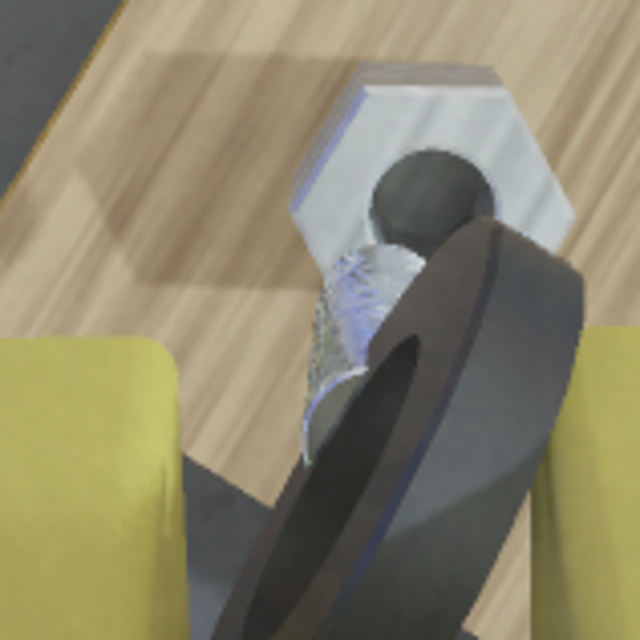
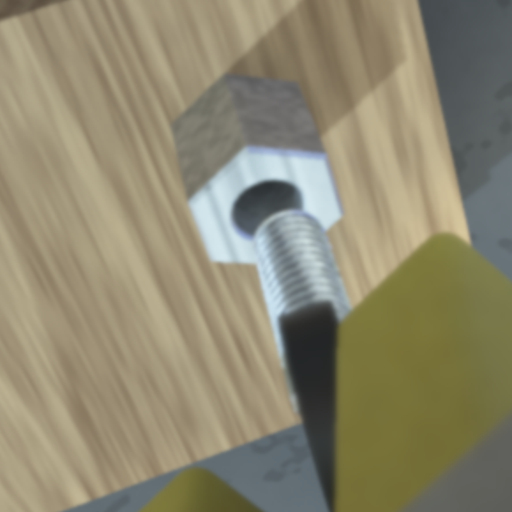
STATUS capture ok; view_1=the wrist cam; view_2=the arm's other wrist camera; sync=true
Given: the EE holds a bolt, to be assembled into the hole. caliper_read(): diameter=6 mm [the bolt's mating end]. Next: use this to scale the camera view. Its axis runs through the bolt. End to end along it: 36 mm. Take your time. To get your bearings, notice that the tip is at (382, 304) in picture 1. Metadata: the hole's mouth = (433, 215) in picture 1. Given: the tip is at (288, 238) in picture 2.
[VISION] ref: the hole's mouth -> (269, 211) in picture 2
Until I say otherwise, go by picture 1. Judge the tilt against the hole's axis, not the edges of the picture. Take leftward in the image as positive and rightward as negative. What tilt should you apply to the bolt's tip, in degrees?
2°
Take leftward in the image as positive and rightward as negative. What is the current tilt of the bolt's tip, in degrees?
-2°
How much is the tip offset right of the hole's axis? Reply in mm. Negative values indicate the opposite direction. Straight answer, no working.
-3
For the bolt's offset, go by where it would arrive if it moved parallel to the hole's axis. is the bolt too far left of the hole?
yes
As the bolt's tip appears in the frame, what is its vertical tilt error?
Tip tilted up
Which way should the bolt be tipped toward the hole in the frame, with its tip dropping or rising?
dropping
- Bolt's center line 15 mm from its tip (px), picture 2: (326, 367)
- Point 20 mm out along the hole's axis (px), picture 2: (323, 382)
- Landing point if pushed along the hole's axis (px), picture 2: (268, 176)
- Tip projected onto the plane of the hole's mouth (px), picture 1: (379, 270)
